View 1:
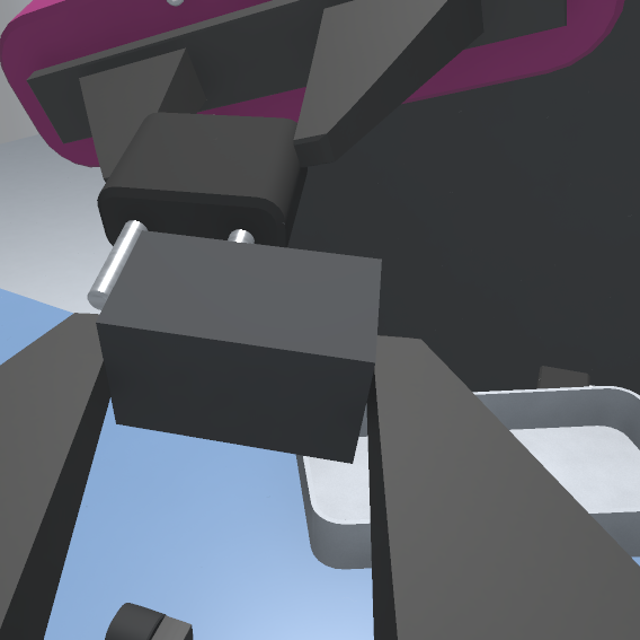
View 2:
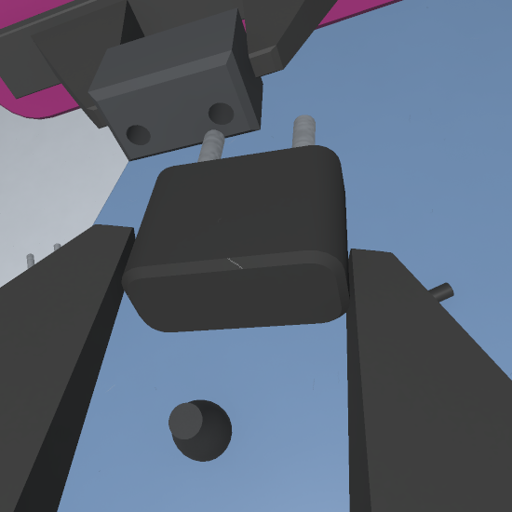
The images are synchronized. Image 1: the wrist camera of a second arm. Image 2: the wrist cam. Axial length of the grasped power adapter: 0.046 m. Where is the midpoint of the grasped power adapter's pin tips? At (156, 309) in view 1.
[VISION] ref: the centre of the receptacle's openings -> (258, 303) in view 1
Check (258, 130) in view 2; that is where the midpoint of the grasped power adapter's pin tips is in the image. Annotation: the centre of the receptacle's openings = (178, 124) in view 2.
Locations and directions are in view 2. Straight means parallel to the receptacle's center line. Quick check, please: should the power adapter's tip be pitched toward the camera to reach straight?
Yes

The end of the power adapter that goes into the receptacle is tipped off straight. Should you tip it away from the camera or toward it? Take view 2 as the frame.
toward

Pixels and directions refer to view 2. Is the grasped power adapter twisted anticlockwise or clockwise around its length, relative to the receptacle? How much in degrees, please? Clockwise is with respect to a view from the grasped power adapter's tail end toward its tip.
Clockwise, 4°

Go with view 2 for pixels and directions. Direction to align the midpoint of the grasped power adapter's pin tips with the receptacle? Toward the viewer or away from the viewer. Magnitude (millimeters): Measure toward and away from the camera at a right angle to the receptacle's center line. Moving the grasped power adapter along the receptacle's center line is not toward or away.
Away, 3 mm

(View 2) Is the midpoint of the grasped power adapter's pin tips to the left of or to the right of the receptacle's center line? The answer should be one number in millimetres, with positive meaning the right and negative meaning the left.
17

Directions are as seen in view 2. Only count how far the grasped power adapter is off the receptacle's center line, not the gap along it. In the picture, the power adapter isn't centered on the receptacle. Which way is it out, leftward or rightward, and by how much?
Rightward, 17 mm

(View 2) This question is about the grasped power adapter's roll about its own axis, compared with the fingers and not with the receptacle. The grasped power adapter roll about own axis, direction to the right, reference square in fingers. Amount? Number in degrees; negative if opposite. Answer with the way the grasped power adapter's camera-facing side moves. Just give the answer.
-16

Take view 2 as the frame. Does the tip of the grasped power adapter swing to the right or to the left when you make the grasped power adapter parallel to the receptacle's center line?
Left

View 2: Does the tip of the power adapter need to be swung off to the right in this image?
No.
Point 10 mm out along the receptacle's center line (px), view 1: (269, 260)
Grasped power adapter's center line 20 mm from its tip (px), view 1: (190, 228)
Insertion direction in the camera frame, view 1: [-0.21, 0.68, -0.70]
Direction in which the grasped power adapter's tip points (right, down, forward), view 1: [-0.24, 0.72, -0.65]
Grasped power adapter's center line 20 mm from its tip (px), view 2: (249, 191)
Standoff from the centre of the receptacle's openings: 1 mm
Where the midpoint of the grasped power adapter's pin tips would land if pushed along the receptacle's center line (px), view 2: (258, 126)
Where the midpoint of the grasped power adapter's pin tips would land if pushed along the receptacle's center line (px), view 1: (153, 314)
